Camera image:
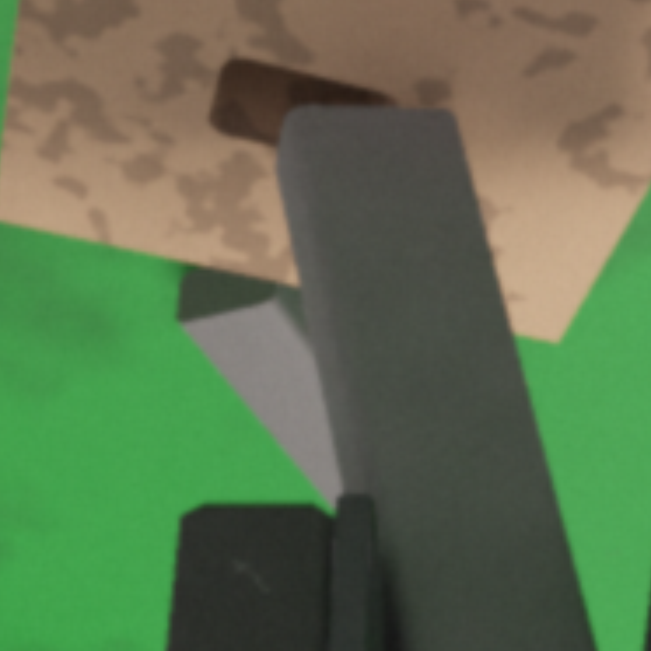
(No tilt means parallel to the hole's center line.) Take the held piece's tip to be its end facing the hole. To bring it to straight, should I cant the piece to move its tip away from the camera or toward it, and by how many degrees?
Tip away from the camera, 3°
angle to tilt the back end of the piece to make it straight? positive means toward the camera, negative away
+3°
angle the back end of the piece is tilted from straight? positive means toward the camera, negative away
-3°
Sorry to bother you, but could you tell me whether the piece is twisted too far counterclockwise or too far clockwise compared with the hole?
Counterclockwise
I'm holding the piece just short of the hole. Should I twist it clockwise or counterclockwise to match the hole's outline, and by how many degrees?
Clockwise, 3 degrees.
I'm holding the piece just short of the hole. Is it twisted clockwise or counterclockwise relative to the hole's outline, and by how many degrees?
Counterclockwise, 3 degrees.
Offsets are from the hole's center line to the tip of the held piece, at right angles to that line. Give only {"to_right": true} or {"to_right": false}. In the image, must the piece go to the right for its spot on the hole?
{"to_right": false}
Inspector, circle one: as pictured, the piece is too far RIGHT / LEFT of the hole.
Right
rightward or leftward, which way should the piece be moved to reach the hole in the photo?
leftward
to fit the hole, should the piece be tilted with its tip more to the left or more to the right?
right
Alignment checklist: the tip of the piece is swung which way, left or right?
left
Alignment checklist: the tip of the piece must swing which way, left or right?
right
